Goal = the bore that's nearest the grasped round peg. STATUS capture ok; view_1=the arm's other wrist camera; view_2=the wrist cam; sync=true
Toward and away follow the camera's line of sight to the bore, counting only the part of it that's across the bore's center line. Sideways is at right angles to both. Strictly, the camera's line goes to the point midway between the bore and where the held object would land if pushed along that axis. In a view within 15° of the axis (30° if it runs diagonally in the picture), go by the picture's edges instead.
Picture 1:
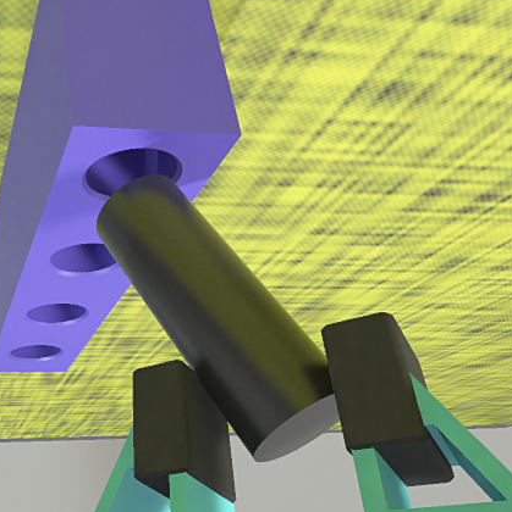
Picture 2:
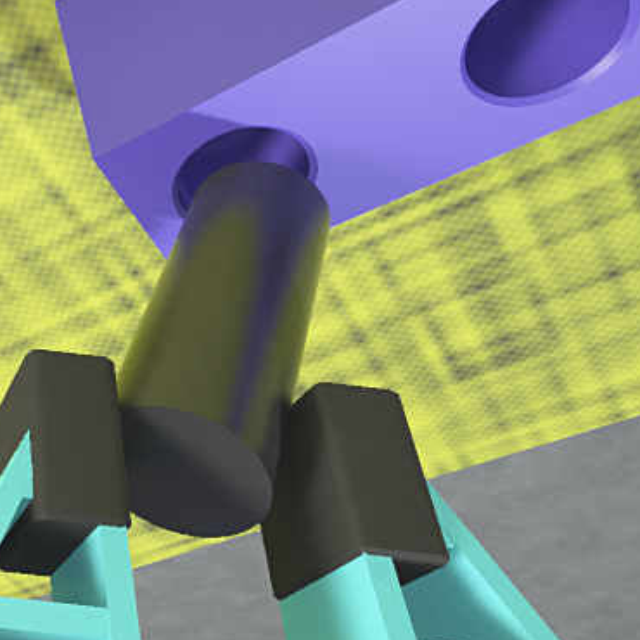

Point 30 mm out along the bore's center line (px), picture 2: (313, 340)
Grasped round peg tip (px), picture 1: (136, 210)
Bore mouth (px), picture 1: (131, 177)
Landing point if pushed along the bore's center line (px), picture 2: (243, 183)
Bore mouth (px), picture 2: (243, 183)
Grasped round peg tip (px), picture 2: (258, 217)
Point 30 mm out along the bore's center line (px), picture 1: (152, 322)
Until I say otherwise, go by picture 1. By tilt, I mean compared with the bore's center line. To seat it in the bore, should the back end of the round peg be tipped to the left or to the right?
left
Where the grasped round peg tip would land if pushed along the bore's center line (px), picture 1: (131, 177)
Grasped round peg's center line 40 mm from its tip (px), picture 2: (194, 417)
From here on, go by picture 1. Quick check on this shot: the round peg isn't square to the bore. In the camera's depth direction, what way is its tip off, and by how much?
Away from the camera, 11°
